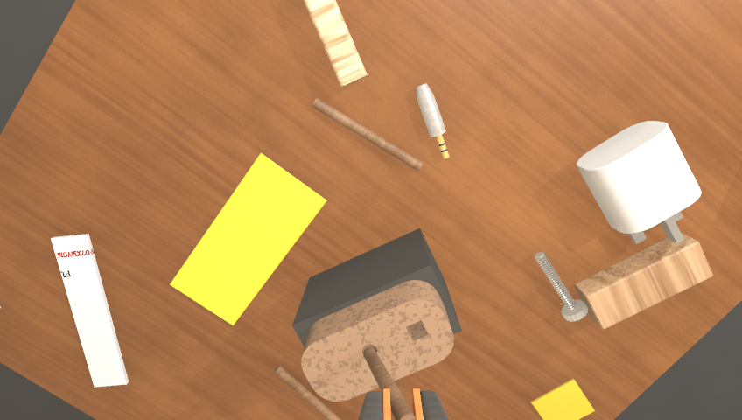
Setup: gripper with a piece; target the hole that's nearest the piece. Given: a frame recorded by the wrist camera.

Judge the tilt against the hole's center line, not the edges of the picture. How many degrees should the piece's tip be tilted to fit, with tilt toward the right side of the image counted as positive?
10.1°
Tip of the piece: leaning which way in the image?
Left
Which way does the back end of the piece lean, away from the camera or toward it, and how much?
Toward the camera, 15.1 degrees.
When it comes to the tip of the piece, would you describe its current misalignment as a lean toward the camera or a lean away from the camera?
Away
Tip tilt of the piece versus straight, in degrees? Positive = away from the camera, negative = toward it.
+15.1°
